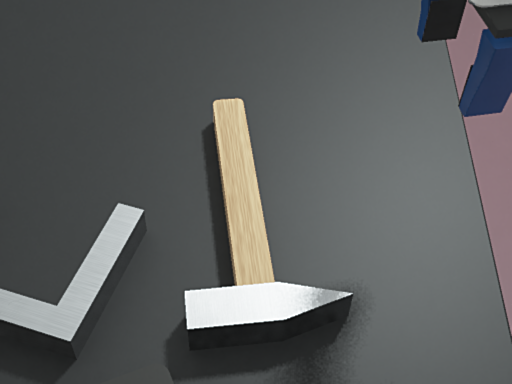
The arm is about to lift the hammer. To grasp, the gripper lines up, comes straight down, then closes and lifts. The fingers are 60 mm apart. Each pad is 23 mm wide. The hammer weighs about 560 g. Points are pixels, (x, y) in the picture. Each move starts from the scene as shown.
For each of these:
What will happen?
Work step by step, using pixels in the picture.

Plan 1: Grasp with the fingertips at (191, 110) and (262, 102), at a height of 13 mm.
Way in: clear.
The fingers overlap it by 8 mm from their tips.
Width at the pads: 24 mm
Once gripped, the pads press on it head-on.
Weight: about 560 g
Center of mass: (252, 300), 186 mm horizontally from the middle of where it's gripped
That's more twist than the pads can resist.
Answer: It swings in the fingers, since they grip too far from its center of mass.

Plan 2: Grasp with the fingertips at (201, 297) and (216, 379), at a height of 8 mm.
Way in: clear.
The fingers overlap it by 20 mm from their tips.
Width at the pads: 28 mm
Once gripped, the pads press on it head-on.
Weight: about 560 g
Center of mass: (252, 300), 34 mm horizontally from the middle of where it's gripped
The pads can hold that.
Answer: It's held firmly, and lifts cleanly.

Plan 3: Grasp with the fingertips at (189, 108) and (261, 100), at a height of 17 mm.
Way in: clear.
The fingers overlap it by 4 mm from their tips.
Width at the pads: 24 mm
Once gripped, the pads press on it head-on.
Weight: about 560 g
Center of mass: (252, 300), 185 mm horizontally from the middle of where it's gripped
That's more twist than the pads can resist.
Answer: It swings in the fingers, since they grip too far from its center of mass.
